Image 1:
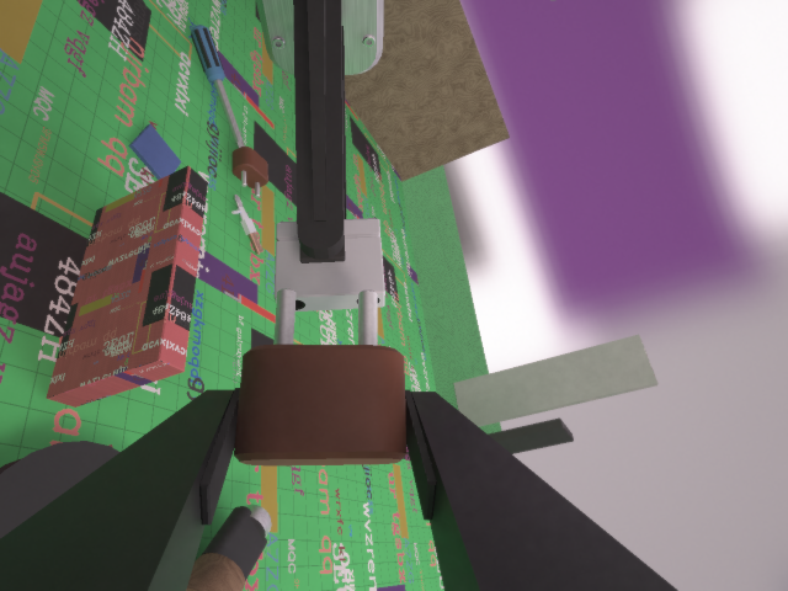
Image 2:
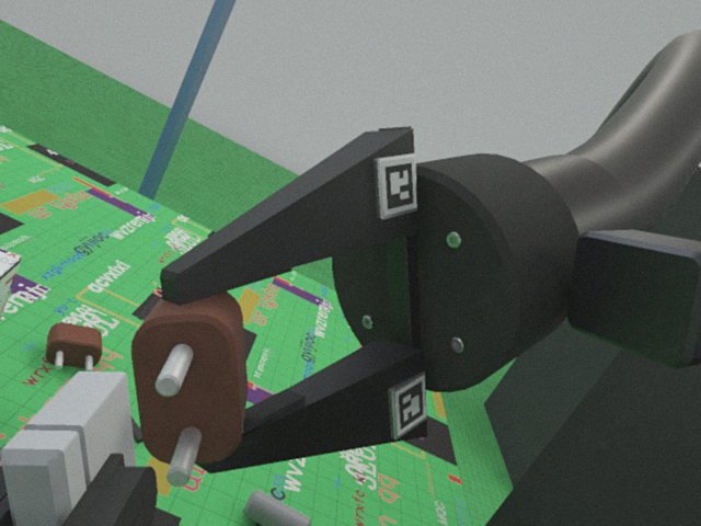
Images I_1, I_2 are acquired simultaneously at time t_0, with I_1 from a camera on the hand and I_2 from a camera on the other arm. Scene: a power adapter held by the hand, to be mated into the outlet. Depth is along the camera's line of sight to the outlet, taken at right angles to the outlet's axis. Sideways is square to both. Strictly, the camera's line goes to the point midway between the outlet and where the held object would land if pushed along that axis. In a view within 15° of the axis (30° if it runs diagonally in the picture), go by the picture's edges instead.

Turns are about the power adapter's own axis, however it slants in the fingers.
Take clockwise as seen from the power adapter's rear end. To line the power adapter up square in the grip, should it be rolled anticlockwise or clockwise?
clockwise
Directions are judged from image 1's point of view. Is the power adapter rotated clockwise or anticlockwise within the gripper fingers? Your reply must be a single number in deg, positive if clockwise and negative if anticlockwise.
-2.7
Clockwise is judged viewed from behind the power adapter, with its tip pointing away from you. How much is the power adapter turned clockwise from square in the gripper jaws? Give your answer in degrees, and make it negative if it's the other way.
-2.7
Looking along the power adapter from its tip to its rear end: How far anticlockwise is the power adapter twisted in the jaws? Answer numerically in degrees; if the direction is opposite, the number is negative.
-2.7
